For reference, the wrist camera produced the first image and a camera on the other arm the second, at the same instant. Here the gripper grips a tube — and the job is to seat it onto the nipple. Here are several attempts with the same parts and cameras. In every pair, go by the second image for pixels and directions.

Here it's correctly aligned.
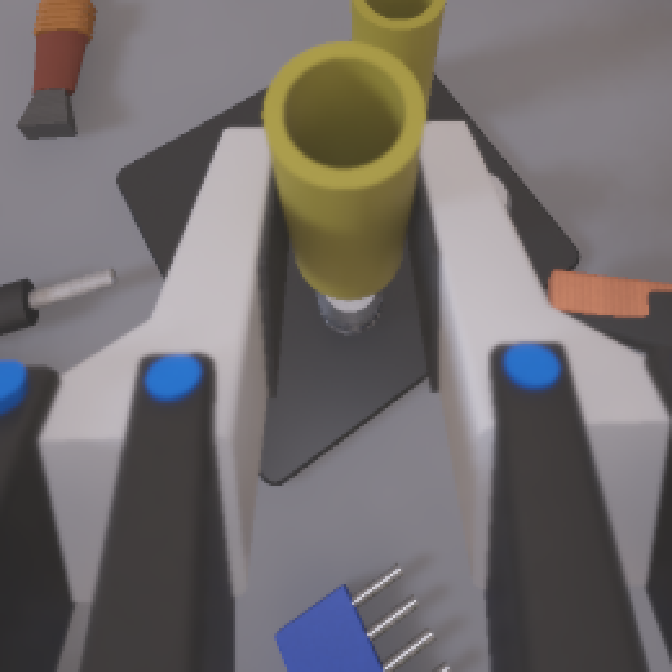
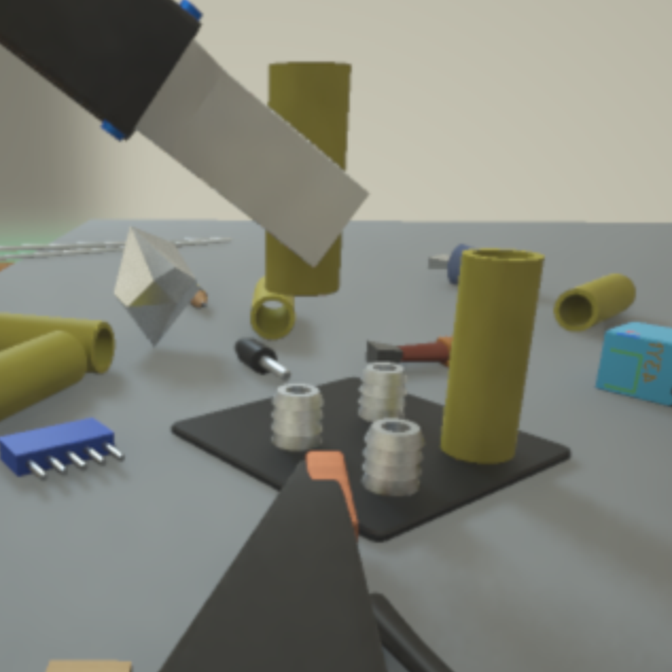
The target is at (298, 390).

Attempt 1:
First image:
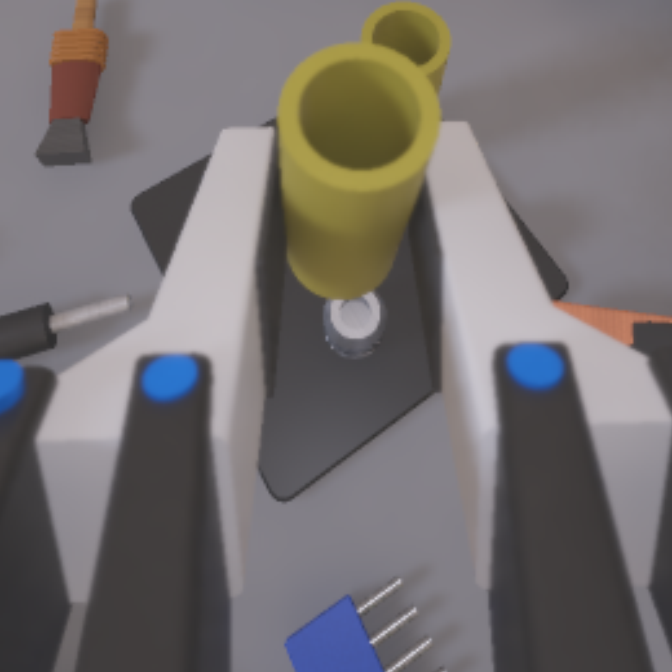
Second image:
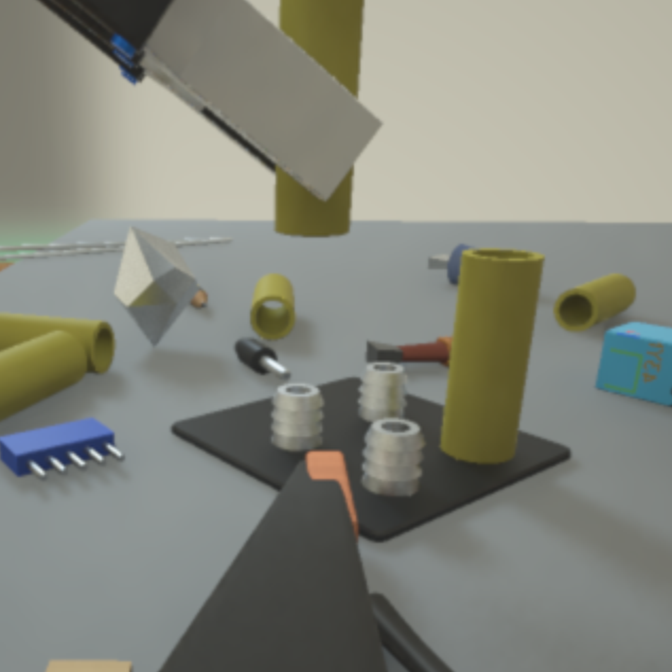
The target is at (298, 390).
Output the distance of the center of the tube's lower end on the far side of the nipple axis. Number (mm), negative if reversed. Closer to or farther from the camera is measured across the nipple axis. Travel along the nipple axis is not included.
3.8
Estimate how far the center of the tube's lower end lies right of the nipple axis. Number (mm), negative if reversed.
1.9
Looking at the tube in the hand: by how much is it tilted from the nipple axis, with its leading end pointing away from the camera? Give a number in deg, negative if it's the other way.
2
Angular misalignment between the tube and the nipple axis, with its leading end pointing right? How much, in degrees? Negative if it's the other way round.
0
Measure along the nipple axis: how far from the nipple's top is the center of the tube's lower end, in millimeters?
39.7 mm

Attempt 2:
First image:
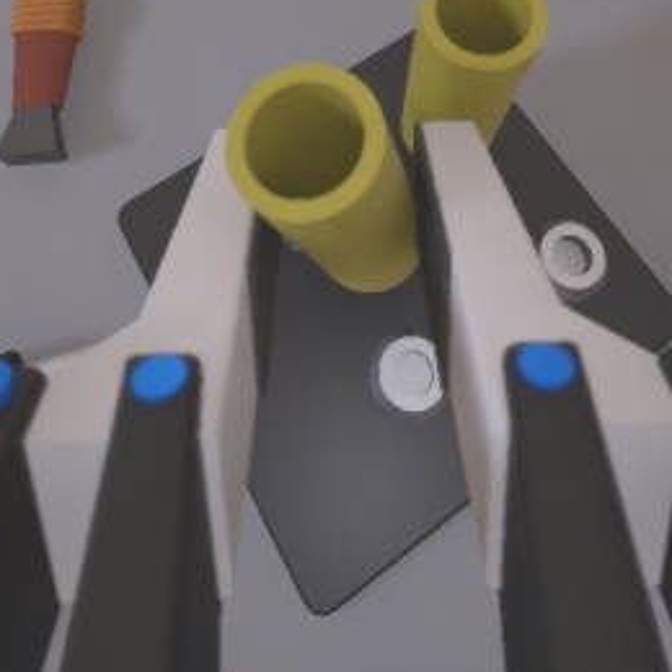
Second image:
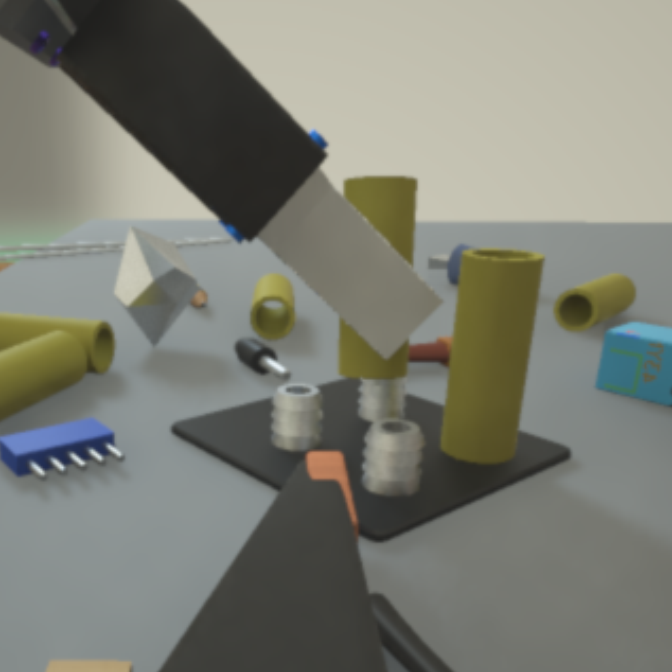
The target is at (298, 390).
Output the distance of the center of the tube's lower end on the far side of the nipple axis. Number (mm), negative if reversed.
10.8
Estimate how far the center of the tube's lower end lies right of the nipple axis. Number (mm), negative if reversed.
19.1
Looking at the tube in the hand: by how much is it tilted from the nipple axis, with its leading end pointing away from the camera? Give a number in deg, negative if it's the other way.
-10
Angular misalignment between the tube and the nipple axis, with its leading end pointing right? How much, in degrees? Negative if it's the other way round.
1
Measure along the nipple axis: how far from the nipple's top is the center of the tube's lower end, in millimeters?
1.7 mm

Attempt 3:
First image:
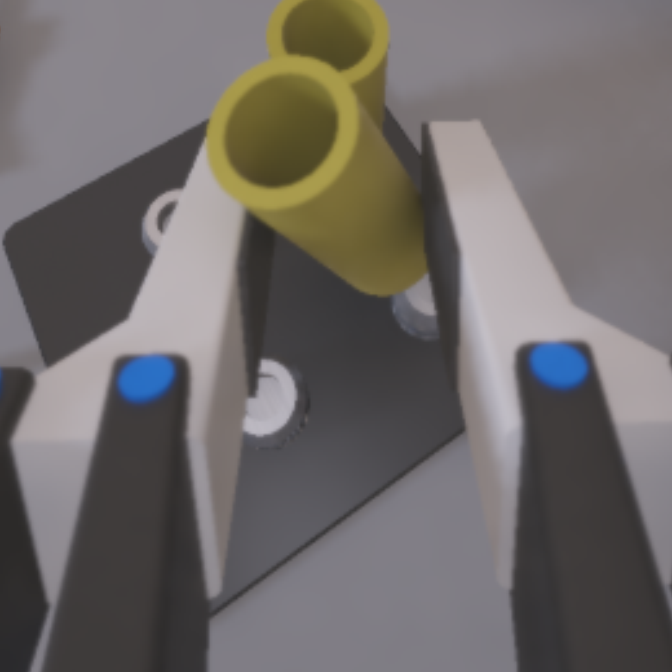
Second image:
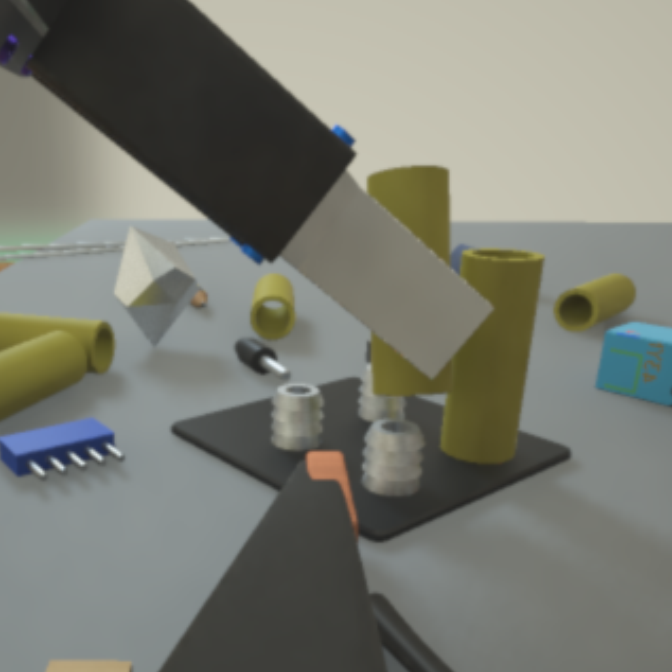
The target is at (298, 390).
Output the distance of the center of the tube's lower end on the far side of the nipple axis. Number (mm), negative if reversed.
-12.9
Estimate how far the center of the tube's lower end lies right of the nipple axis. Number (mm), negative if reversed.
27.8
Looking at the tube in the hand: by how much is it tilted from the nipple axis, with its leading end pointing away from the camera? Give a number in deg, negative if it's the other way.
-15
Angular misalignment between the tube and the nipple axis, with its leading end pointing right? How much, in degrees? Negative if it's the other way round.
5
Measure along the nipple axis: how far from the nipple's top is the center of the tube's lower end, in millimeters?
5.1 mm

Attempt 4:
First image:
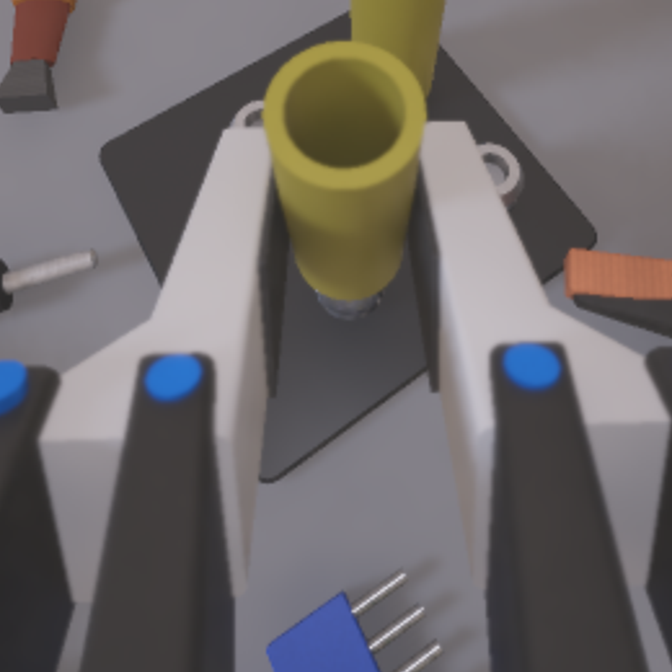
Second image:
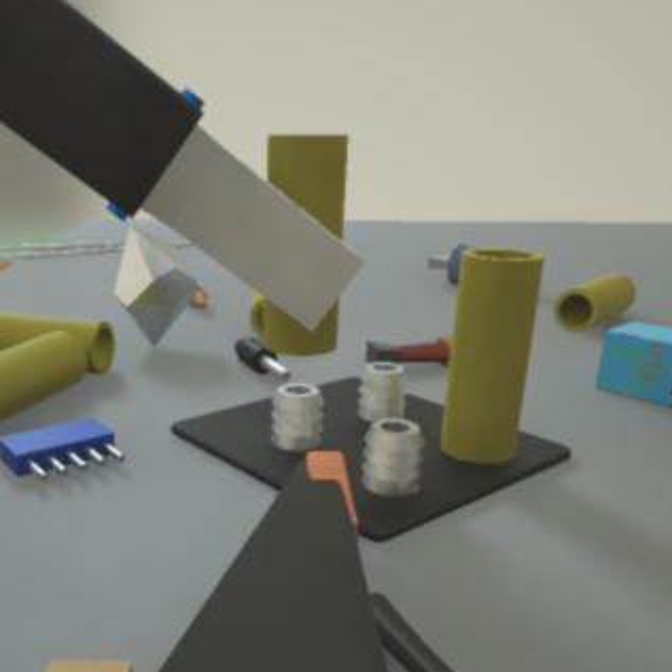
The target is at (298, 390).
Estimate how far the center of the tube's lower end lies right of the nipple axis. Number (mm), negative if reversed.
0.1
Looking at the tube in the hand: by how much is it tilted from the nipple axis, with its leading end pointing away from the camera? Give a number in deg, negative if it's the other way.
0
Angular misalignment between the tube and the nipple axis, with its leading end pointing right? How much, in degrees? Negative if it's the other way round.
0
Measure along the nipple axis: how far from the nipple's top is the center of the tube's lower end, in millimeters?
11.7 mm

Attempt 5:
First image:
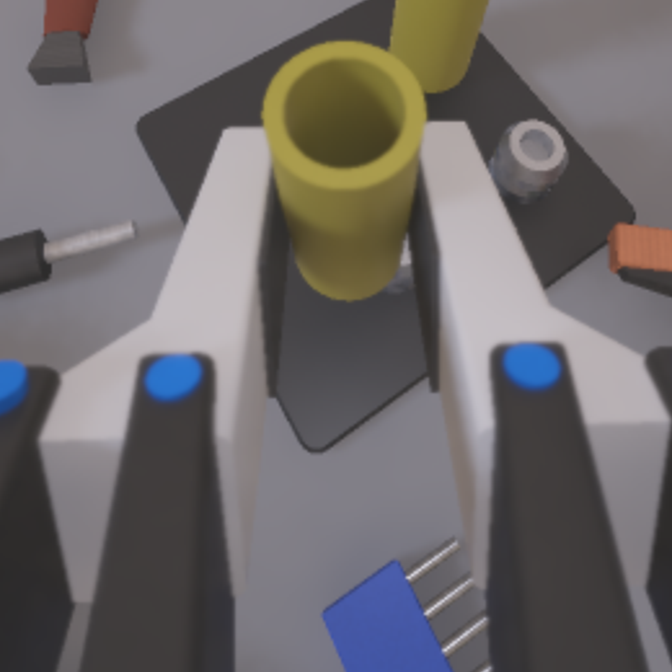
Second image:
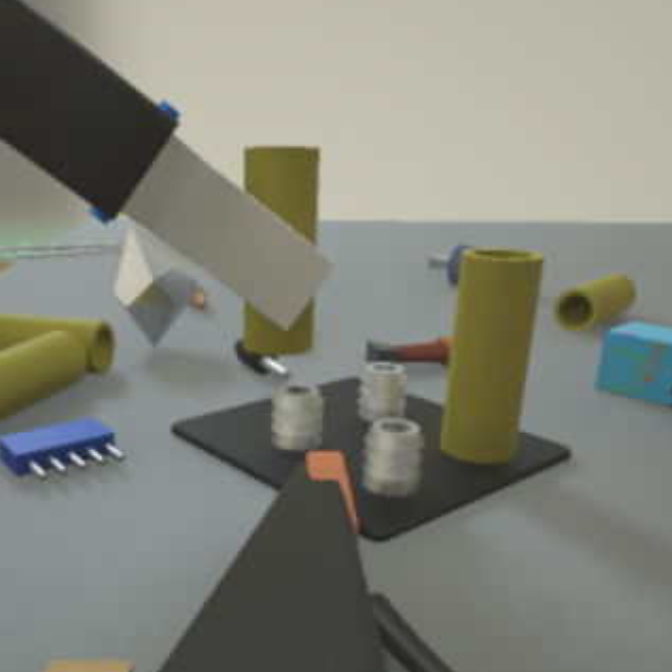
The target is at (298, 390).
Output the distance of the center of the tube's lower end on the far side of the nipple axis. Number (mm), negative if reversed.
8.7
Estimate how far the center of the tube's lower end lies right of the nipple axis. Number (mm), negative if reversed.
-5.6
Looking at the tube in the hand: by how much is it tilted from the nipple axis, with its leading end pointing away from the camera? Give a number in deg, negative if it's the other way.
-2
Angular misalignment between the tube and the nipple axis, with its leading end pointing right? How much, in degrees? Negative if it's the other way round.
0
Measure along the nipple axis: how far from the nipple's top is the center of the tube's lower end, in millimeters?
8.8 mm
